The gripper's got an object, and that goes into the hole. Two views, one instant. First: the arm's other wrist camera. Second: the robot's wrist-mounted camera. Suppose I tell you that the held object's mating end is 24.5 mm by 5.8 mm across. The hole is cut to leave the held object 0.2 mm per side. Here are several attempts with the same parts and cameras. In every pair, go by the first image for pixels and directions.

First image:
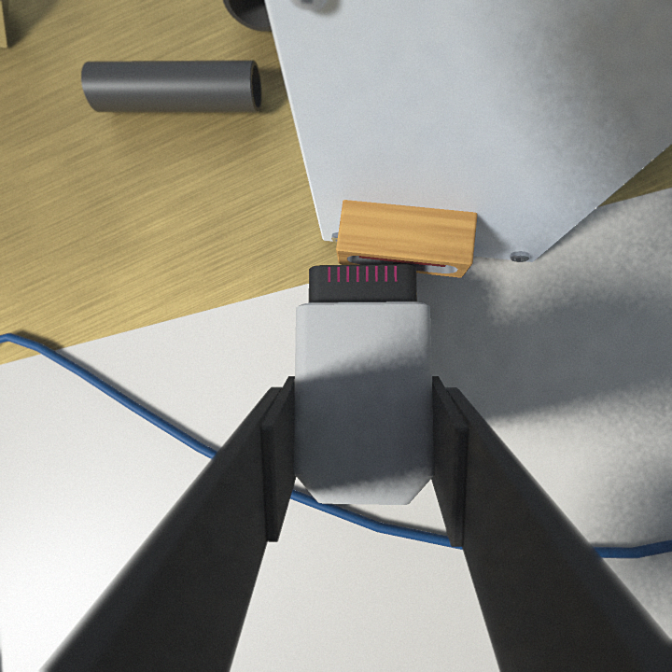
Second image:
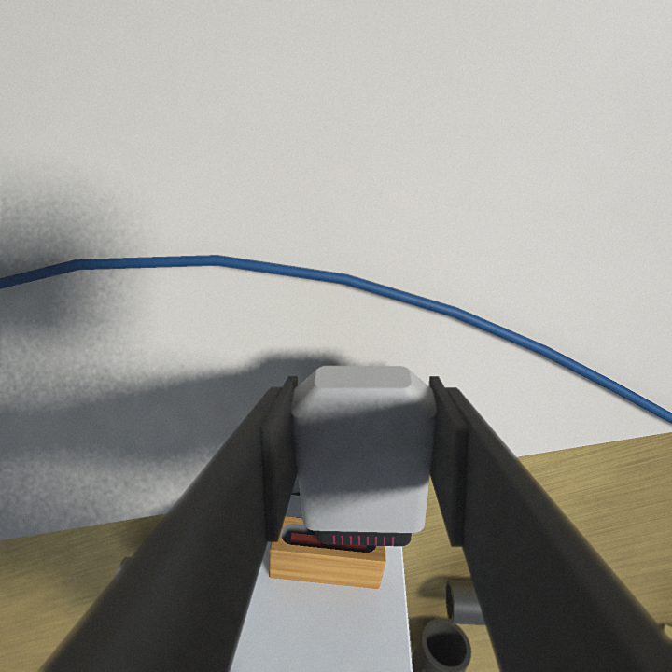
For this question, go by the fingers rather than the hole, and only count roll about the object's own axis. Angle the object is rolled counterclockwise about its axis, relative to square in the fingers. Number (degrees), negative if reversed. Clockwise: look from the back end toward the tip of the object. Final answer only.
0

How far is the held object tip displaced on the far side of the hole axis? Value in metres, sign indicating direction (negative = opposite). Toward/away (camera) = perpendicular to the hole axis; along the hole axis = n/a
0.0004

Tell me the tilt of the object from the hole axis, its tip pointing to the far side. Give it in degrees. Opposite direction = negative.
0

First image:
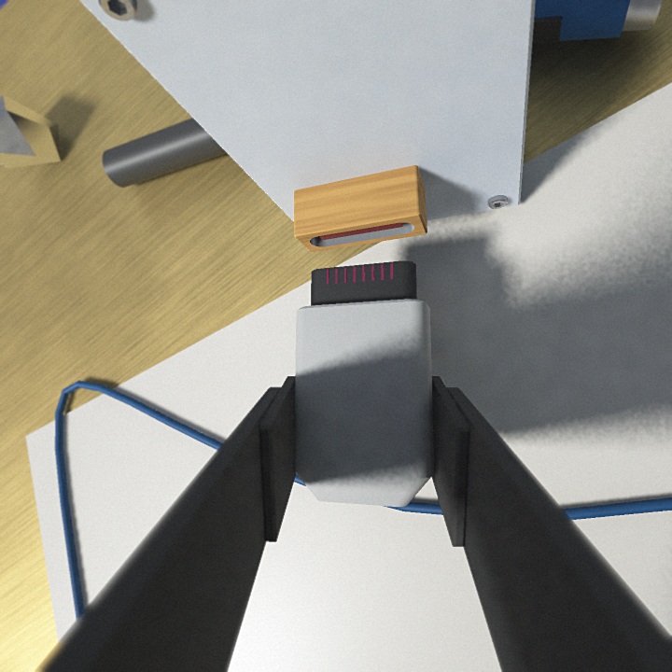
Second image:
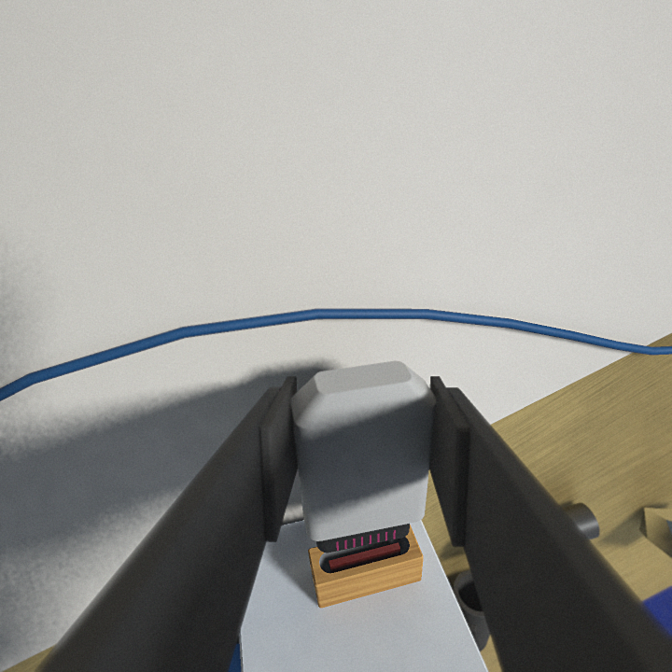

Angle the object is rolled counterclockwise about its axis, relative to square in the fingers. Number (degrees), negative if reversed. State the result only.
14

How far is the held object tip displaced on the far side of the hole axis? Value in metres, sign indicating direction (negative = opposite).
0.0000

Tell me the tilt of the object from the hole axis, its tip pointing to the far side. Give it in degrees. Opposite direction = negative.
-4

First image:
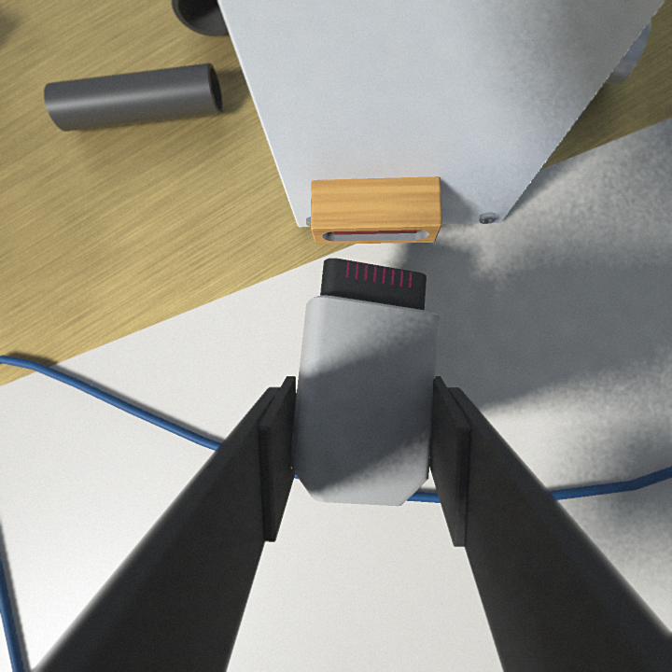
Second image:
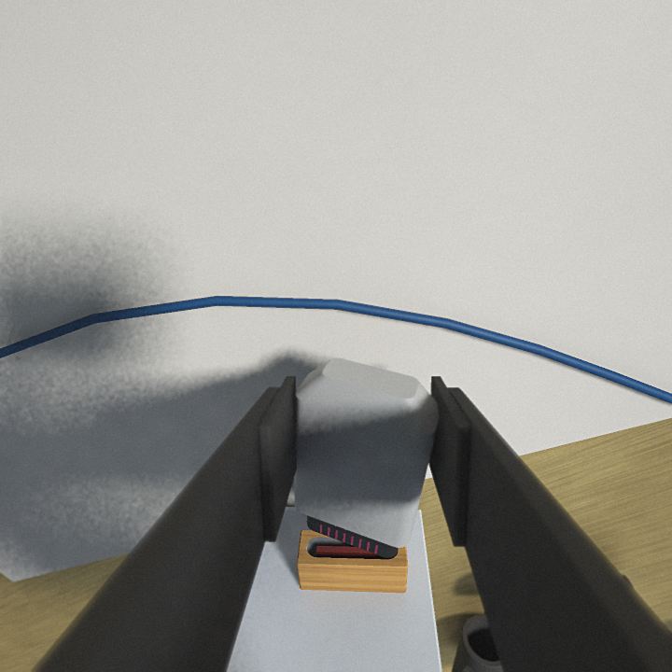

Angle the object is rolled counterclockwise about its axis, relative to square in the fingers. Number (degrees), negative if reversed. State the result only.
-18

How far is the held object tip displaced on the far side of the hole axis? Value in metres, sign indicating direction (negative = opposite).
-0.0022

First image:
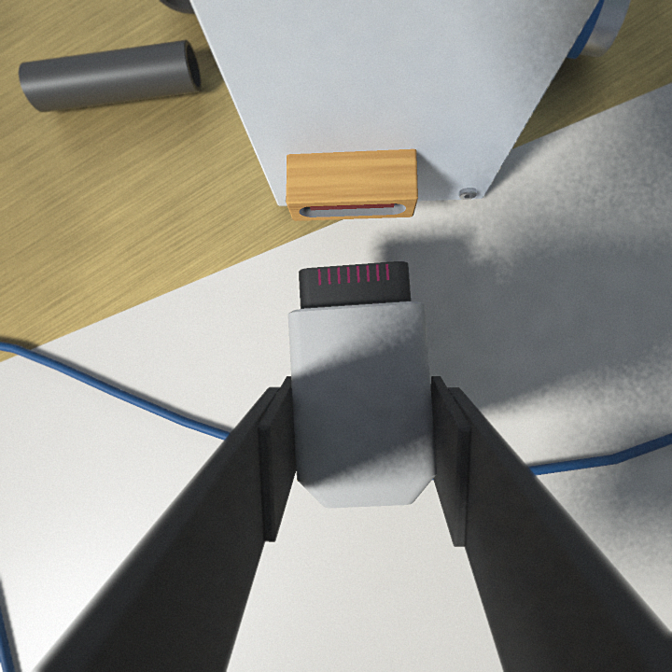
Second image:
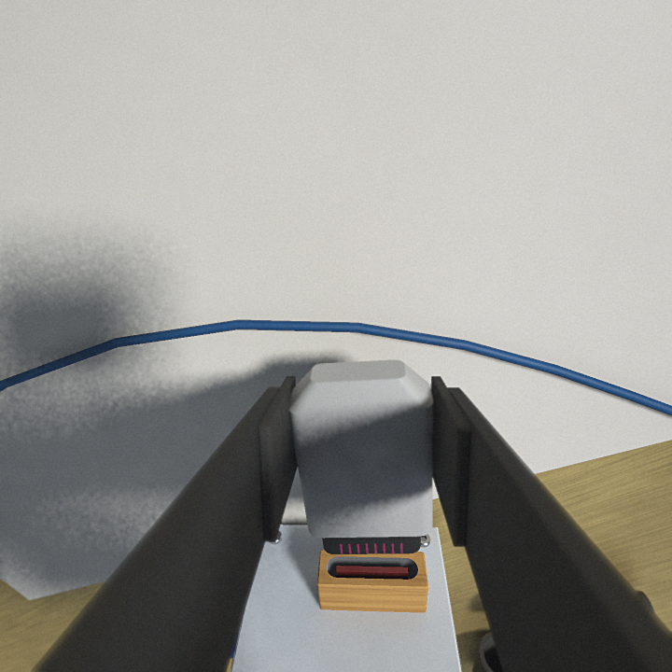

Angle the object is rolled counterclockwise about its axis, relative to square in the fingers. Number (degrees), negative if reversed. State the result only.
0

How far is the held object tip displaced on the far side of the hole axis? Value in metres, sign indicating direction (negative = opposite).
-0.0033

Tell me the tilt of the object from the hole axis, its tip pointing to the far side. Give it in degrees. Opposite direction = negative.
-4

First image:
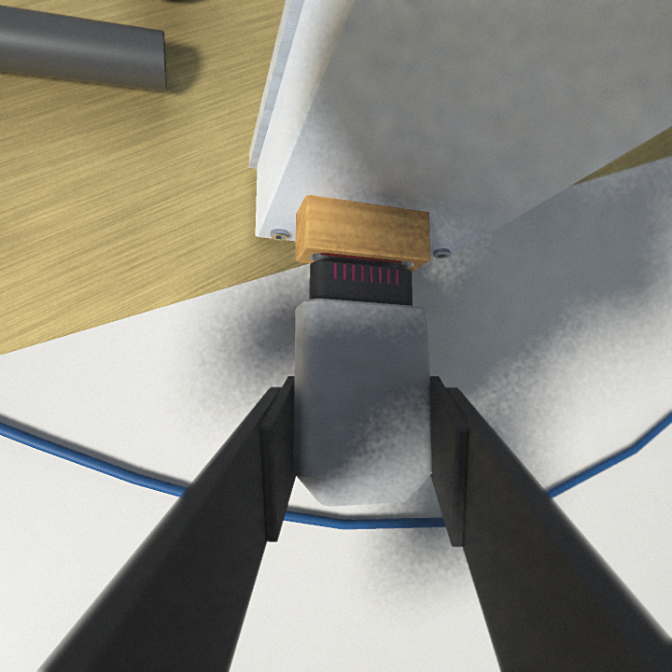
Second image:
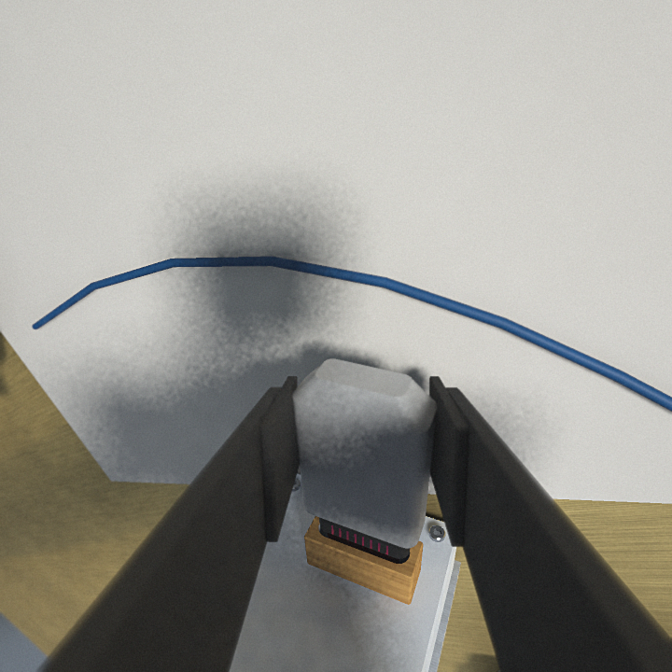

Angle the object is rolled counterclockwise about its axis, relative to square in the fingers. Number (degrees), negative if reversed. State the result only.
-21

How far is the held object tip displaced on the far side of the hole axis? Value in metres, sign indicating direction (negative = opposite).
-0.0001

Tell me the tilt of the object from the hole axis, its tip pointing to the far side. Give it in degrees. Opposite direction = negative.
0
